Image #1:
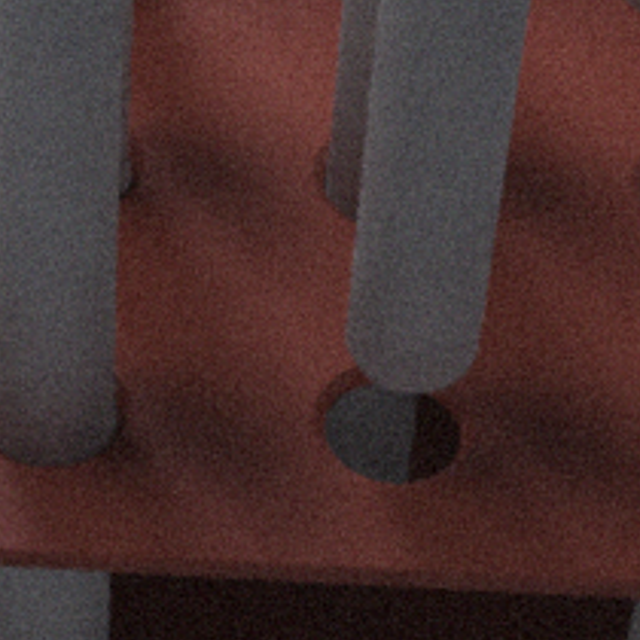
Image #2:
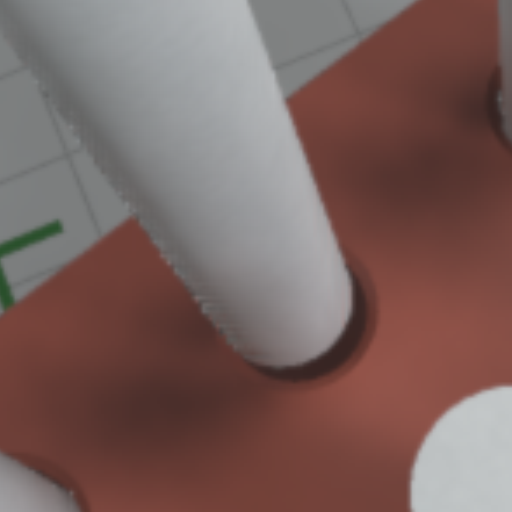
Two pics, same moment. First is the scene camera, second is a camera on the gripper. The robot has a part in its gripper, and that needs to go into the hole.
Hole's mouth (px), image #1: (393, 422)
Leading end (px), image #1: (410, 348)
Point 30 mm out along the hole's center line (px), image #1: (427, 151)
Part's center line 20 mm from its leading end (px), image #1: (434, 164)
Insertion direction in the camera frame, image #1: [-0.01, 0.73, 0.68]
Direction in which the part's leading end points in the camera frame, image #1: [-0.01, 0.73, 0.68]
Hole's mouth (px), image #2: (296, 311)
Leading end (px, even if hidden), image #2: (283, 301)
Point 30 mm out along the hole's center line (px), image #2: (237, 196)
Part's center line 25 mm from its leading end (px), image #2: (229, 200)
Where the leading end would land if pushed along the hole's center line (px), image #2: (296, 325)
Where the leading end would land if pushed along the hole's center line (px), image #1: (402, 414)
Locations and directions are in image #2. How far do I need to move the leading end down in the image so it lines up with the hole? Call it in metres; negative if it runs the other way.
-0.001
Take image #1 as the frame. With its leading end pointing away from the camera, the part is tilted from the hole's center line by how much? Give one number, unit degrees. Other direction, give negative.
0
